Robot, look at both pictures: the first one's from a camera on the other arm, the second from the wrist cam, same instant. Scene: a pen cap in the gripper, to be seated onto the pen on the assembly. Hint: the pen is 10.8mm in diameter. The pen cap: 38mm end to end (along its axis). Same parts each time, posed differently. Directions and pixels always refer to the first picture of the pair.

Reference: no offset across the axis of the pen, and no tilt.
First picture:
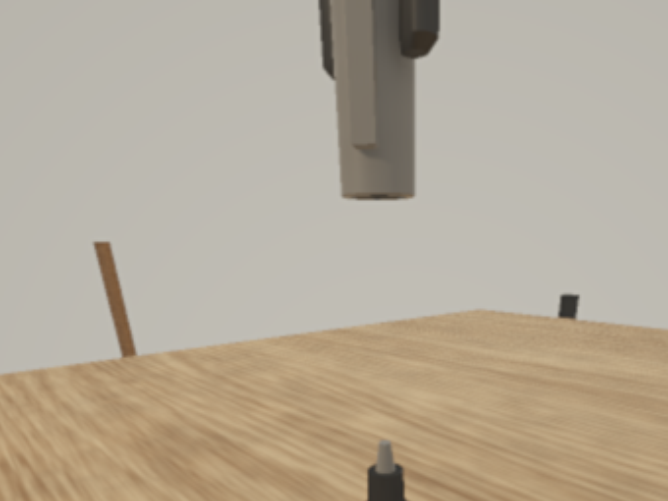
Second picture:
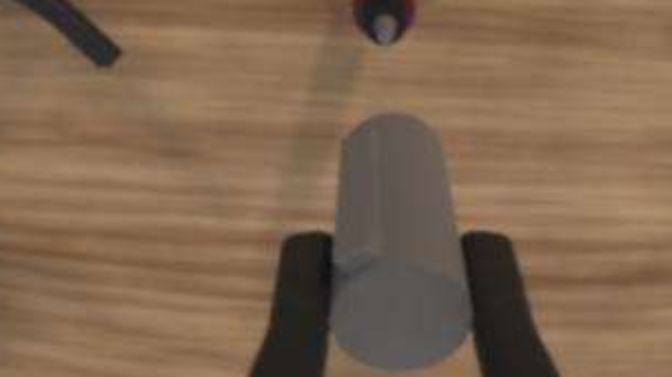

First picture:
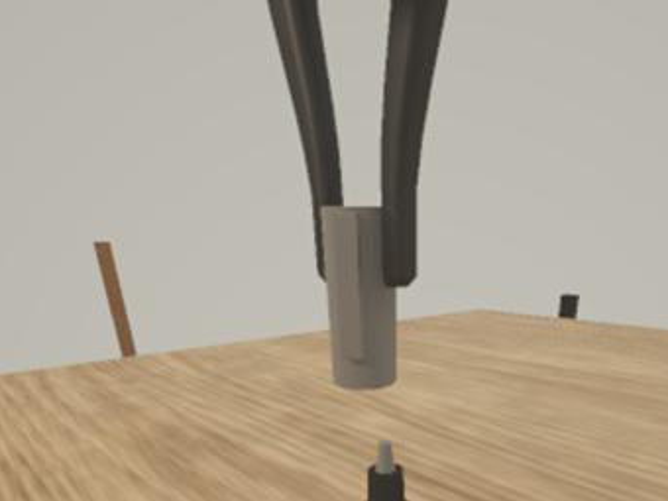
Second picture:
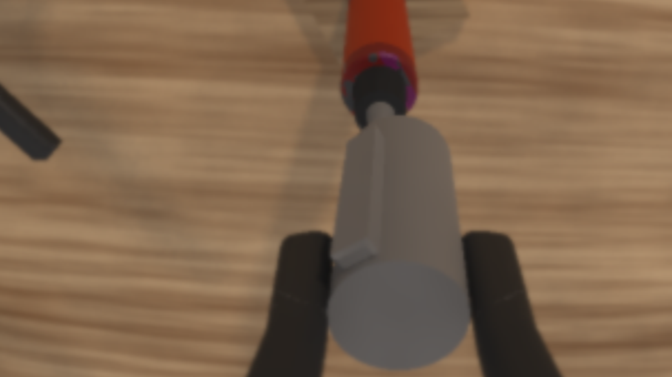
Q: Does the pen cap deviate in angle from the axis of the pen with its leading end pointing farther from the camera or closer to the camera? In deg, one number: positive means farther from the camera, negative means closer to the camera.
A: 2

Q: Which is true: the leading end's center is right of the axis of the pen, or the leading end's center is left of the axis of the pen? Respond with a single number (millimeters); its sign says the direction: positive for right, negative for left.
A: -4

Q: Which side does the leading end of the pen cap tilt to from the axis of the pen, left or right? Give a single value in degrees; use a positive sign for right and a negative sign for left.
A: 0

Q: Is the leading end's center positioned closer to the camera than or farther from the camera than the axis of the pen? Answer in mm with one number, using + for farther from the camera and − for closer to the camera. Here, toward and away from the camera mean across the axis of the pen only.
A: 0

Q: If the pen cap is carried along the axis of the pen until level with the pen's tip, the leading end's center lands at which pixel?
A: (367,443)
